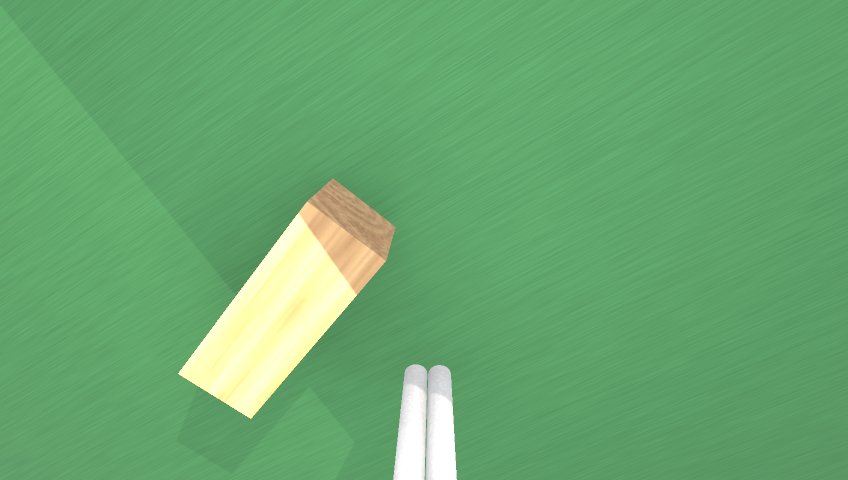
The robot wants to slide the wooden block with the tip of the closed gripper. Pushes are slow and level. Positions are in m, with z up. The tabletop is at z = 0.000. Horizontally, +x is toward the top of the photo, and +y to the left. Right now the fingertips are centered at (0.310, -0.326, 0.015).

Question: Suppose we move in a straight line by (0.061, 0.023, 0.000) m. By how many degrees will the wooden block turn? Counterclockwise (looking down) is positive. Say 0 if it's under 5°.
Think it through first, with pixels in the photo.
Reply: The push goes from (427, 394) to (334, 185).
In the photo, it goes mostly up.
The center of mass is at (292, 296). Projected to the push's height, it's at (289, 300).
The push's line passes right of the center of mass.
Pushing up, right of the center of mass, turns it counterclockwise.
Answer: 34
